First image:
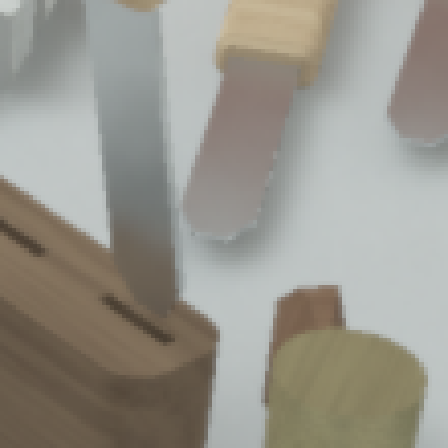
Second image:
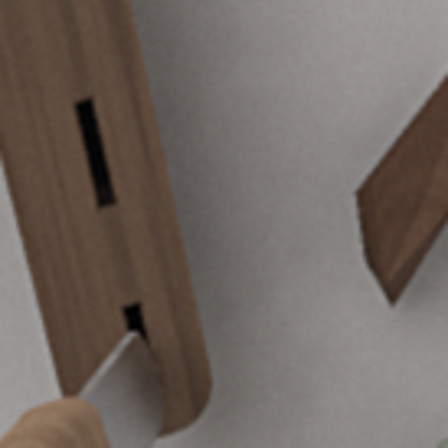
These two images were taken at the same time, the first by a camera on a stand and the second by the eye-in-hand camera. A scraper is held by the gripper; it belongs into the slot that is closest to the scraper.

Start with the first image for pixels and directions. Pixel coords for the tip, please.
[152, 309]
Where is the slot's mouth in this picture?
[137, 318]
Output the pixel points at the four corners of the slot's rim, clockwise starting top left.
[99, 298], [111, 293], [176, 338], [164, 343]
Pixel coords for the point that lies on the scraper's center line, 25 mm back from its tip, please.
[140, 196]
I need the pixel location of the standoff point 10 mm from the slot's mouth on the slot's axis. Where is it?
[142, 270]
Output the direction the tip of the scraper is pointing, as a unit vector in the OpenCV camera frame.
[0.19, 0.77, 0.61]
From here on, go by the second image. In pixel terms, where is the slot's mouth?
[142, 354]
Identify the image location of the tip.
[152, 368]
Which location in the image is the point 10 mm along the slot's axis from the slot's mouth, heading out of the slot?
[145, 366]
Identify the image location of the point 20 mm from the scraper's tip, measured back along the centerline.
[135, 394]
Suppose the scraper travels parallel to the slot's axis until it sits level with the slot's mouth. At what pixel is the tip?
[152, 364]
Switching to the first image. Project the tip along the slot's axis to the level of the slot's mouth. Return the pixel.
[150, 322]
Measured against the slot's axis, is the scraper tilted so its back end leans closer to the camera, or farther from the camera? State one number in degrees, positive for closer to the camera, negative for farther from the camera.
6
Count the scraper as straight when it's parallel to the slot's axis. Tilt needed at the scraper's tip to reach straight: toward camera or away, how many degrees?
Toward, 6°
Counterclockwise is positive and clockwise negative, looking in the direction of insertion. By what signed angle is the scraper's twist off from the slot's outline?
+5°
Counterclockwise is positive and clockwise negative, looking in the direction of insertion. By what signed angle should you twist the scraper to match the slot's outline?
-5°
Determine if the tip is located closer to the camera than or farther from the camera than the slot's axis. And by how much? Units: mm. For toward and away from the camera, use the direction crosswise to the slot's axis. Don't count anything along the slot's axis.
0.8 mm closer
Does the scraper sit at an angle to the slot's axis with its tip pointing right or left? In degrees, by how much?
9° right
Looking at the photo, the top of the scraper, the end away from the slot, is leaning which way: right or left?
left
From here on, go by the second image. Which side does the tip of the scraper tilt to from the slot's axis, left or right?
Right
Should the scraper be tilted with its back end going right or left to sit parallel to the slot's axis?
Right
